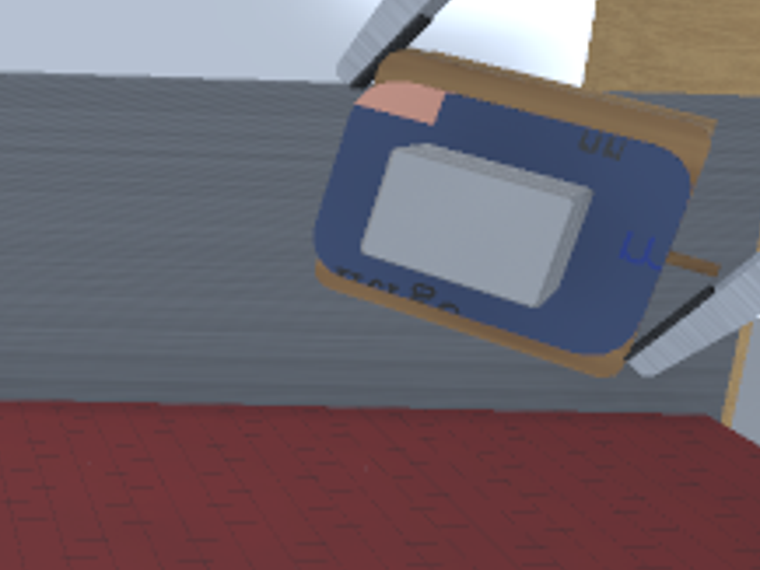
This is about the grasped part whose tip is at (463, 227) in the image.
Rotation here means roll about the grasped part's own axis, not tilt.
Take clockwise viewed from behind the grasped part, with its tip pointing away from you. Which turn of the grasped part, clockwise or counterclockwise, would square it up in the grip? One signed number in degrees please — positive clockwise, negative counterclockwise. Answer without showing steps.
-28.6
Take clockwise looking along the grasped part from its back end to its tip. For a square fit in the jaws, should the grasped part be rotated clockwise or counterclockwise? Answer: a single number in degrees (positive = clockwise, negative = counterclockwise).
-28.6
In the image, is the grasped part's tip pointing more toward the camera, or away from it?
Toward
